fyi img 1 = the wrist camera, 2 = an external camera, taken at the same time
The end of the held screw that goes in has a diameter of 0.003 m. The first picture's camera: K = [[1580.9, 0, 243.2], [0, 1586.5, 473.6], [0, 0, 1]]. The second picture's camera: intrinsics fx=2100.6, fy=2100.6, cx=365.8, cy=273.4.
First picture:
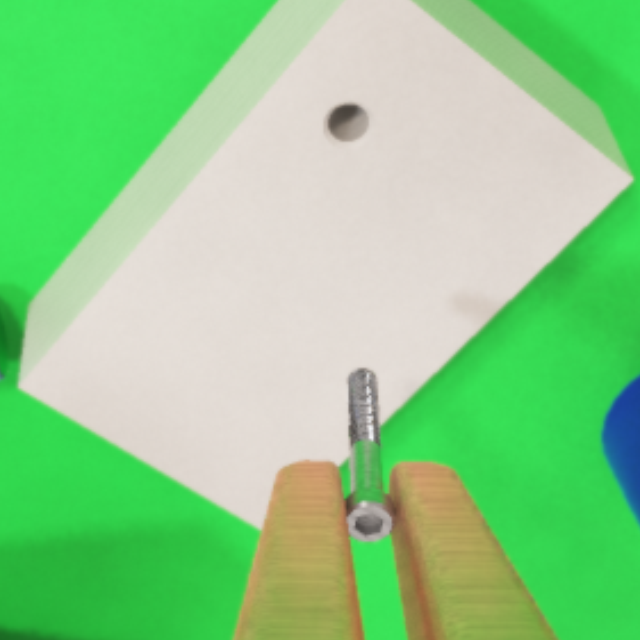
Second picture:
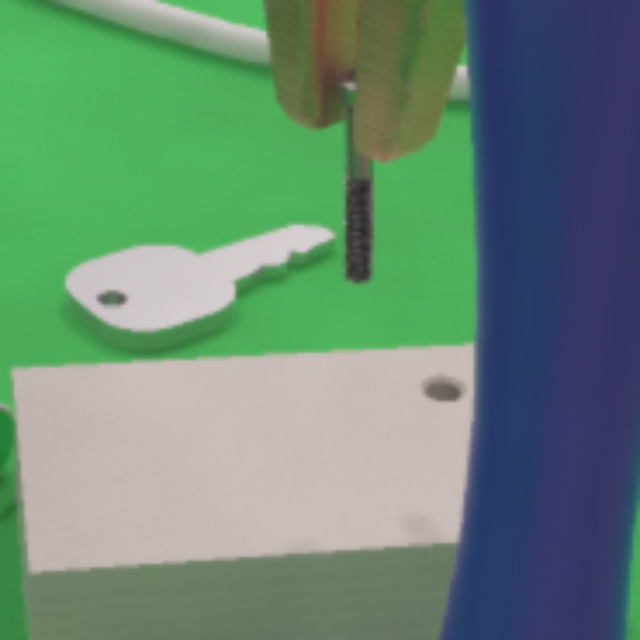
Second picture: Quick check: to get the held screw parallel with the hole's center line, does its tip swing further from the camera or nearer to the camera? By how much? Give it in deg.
2° further

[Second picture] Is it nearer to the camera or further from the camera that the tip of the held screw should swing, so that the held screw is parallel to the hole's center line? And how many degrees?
2° further

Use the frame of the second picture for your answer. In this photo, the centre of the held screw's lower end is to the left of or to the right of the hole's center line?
Left

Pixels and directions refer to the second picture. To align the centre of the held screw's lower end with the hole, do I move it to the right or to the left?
Right

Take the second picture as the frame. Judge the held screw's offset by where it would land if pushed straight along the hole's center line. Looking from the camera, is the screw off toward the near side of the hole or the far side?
Near side

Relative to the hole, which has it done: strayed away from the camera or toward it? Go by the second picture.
toward

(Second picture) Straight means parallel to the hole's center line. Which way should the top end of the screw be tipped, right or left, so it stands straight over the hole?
It should be tipped right.

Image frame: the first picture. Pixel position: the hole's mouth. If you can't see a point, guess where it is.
(349, 125)

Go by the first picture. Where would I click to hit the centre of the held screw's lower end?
(362, 379)

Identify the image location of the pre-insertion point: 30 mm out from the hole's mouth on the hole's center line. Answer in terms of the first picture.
(379, 282)

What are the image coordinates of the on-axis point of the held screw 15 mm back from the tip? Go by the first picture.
(366, 475)

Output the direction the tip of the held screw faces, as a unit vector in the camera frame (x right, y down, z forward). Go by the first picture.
[0.03, -0.62, 0.78]

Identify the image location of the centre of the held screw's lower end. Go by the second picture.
(358, 277)

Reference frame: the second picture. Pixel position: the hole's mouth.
(443, 388)

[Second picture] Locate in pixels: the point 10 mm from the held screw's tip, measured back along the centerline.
(359, 187)

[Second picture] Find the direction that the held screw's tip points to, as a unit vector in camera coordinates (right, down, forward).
[-0.01, 0.89, 0.46]

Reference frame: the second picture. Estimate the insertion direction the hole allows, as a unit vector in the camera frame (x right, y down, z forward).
[-0.06, 0.87, 0.50]

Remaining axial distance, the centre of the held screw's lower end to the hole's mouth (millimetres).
21.0 mm

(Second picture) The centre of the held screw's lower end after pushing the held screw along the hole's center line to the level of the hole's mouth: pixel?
(346, 448)

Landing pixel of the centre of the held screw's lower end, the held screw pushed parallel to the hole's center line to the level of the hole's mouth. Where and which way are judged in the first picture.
(343, 267)

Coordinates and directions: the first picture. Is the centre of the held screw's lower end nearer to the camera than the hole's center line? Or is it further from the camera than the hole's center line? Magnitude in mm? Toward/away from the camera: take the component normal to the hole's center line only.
16.3 mm further
